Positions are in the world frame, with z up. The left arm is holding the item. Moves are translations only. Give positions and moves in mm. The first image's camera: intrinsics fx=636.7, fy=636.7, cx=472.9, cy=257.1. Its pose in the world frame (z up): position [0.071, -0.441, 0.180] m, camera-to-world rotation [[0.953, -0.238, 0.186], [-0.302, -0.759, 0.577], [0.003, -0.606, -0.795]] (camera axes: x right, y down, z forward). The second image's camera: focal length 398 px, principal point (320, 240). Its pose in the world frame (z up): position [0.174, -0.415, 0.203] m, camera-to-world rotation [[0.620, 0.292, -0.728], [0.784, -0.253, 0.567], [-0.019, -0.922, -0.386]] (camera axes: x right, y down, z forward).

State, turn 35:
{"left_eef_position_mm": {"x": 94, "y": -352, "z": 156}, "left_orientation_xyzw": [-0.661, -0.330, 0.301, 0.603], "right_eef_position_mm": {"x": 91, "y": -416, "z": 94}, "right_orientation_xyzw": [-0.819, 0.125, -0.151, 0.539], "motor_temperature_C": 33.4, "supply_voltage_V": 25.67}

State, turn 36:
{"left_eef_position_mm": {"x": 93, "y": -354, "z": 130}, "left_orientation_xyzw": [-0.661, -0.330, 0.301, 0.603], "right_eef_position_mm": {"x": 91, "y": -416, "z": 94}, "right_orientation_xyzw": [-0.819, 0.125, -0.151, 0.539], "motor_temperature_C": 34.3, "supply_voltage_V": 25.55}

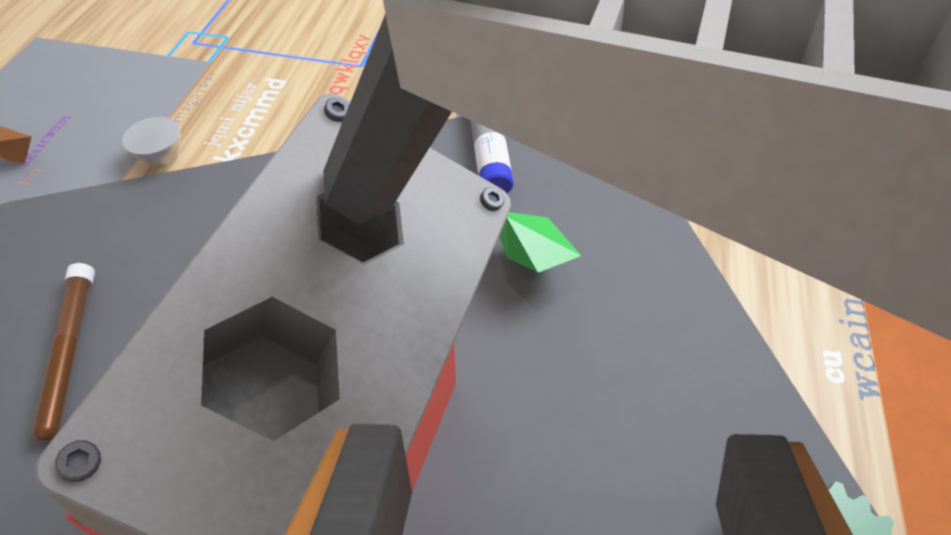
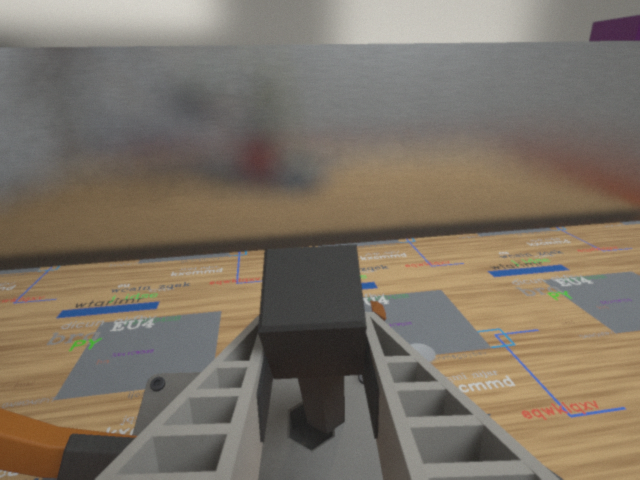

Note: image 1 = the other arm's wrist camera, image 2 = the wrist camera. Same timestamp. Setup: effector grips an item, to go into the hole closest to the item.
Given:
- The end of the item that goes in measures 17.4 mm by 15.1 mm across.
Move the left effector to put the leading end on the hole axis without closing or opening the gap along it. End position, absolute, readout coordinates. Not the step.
{"x": 92, "y": -361, "z": 128}
